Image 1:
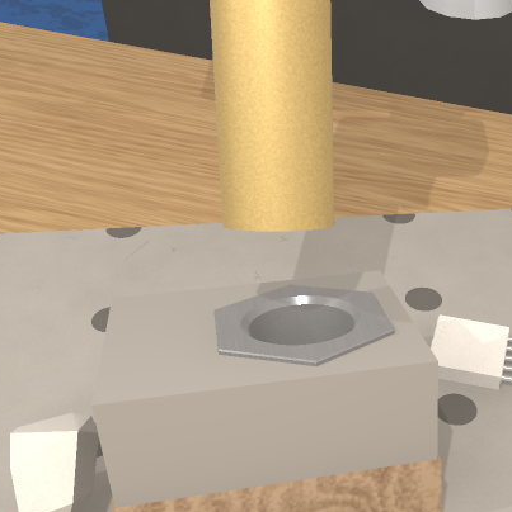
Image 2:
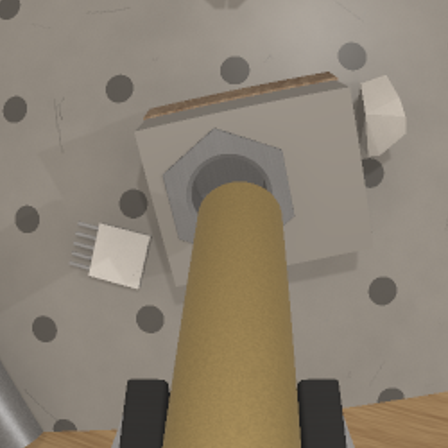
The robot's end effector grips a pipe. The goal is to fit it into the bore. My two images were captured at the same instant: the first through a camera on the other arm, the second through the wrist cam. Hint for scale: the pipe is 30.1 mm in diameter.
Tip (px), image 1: (279, 225)
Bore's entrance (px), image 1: (301, 318)
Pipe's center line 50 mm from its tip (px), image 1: (271, 25)
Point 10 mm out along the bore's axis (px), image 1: (298, 286)
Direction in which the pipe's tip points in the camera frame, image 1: [0.00, 0.96, 0.29]
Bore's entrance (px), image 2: (229, 196)
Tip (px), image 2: (240, 219)
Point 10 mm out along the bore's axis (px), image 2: (229, 203)
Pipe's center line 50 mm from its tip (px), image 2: (236, 310)
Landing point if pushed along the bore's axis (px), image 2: (239, 196)
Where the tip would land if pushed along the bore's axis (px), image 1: (287, 318)

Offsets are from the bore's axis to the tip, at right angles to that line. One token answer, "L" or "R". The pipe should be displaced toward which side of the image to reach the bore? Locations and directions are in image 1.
R

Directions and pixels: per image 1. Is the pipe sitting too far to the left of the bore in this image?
Yes

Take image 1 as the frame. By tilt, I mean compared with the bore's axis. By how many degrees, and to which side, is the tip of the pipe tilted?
3° to the left

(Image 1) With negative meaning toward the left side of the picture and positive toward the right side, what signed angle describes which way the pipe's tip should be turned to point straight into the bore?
+3°

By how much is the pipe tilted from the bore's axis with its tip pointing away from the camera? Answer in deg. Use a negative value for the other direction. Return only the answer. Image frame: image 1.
-11

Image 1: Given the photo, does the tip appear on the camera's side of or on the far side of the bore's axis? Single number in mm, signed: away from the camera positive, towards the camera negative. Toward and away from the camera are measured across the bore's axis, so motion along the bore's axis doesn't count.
1

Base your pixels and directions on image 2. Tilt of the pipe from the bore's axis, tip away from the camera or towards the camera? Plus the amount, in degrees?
Towards, 11 degrees

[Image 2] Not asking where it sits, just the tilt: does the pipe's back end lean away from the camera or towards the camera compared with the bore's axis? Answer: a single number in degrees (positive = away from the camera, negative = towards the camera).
11
